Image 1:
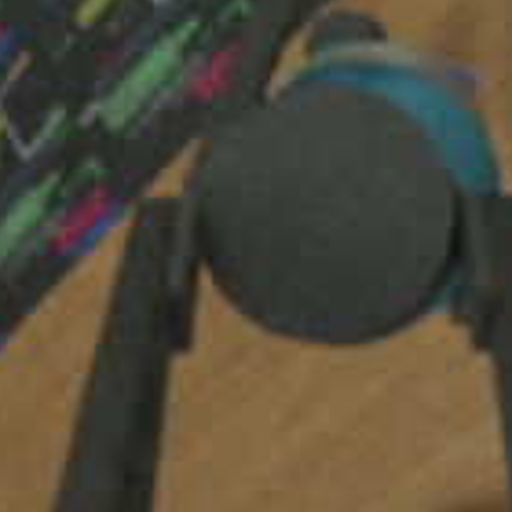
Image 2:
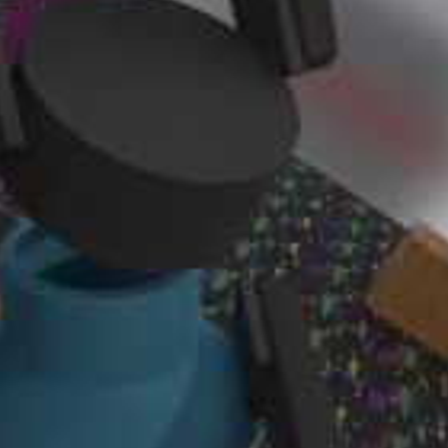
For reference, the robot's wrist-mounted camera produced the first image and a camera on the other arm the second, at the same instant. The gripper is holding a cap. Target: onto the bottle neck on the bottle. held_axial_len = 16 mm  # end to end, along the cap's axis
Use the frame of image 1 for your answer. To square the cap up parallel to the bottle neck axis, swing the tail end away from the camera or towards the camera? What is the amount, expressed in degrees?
away, 23°

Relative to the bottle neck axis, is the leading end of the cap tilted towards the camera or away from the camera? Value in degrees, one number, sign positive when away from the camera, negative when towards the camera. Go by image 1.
23

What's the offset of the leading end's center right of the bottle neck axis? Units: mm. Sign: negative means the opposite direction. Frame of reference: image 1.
-2.1

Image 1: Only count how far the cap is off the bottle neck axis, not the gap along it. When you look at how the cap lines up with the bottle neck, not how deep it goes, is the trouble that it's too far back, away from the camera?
No

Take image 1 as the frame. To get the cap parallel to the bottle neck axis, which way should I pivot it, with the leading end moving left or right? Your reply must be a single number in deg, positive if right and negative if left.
-12

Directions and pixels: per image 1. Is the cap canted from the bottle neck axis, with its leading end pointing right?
yes
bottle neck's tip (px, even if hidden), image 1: (353, 242)
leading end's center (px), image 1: (343, 227)
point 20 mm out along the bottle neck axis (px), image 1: (343, 282)
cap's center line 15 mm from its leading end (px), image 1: (323, 212)
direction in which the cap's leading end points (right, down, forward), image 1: [0.20, 0.13, 0.97]
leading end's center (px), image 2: (125, 167)
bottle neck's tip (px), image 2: (99, 248)
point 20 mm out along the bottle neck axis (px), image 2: (99, 121)
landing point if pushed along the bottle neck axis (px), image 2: (123, 270)
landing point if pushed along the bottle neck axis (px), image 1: (351, 199)

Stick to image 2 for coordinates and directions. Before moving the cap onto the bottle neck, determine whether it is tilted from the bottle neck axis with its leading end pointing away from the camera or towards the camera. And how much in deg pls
away, 20°

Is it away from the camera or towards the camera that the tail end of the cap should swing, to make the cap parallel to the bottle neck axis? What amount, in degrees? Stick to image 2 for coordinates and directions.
away, 20°

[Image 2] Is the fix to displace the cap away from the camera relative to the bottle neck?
Yes

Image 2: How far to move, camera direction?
6.7 mm away from the camera.
